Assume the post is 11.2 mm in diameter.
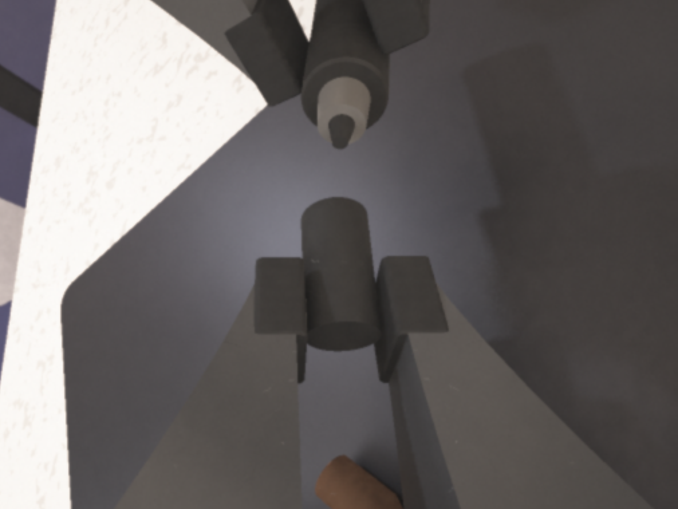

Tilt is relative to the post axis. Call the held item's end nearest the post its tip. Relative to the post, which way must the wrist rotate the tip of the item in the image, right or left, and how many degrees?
Right, 7 degrees
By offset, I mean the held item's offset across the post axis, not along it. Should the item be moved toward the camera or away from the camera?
toward the camera
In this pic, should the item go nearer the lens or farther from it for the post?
Nearer
